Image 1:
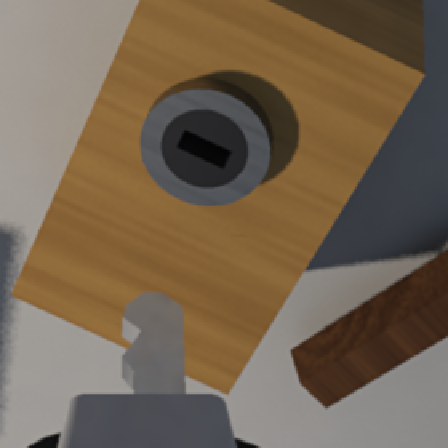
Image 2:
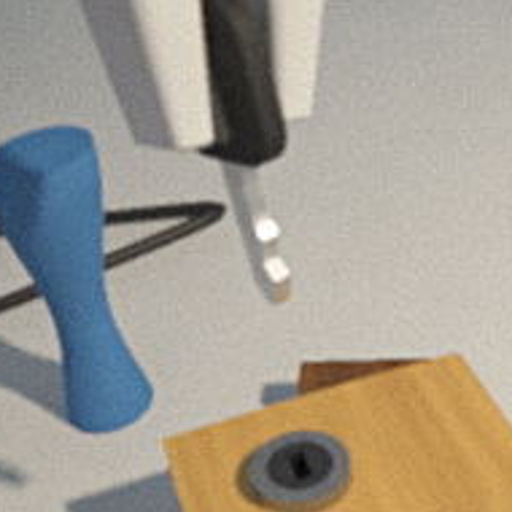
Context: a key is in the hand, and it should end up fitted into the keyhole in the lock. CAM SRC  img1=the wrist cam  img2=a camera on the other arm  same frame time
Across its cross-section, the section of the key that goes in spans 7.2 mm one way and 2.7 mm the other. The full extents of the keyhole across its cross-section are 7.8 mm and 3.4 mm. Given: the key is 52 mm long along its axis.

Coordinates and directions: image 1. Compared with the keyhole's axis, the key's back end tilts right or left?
right
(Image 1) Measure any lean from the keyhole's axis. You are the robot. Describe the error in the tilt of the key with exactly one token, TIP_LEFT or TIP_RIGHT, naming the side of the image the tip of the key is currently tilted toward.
TIP_LEFT
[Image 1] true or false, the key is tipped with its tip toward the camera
false
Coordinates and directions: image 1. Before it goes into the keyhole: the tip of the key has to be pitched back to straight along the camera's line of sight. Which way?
Toward the lens
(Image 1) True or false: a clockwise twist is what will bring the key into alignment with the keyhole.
True
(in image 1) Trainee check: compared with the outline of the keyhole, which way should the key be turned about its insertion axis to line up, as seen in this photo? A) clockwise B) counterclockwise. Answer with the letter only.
A
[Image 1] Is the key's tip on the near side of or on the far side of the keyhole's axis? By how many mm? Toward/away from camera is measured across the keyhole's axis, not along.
far side, 1 mm
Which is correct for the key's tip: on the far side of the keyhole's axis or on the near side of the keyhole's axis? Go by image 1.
far side
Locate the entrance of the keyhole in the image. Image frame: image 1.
[204, 149]
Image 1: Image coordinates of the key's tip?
[152, 301]
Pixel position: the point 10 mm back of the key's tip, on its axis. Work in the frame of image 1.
[151, 351]
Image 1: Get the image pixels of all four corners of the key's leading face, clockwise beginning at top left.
[144, 291], [162, 292], [161, 311], [143, 310]
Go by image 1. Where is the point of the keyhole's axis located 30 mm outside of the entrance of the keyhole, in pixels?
[168, 258]
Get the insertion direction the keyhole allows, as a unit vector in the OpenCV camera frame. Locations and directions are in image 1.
[0.20, -0.49, 0.85]
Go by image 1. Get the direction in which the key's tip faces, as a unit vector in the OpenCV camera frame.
[0.02, -0.48, 0.88]
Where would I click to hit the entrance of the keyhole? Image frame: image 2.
[299, 465]
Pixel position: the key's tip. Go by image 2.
[278, 301]
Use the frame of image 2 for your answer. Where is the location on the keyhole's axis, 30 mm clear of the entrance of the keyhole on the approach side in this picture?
[280, 342]
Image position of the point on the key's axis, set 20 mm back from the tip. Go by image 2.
[247, 192]
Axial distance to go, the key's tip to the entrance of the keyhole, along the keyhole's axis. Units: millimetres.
39 mm
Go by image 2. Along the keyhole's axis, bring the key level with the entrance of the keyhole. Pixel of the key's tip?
[303, 464]
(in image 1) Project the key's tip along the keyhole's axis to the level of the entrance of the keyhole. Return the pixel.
[202, 153]
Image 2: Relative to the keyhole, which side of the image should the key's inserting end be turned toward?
Left
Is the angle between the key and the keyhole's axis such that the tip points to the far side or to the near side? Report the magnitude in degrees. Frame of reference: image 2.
near side, 8°
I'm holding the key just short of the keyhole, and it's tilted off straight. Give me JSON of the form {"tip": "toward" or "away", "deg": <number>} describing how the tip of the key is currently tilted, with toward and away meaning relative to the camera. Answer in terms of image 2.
{"tip": "toward", "deg": 8}
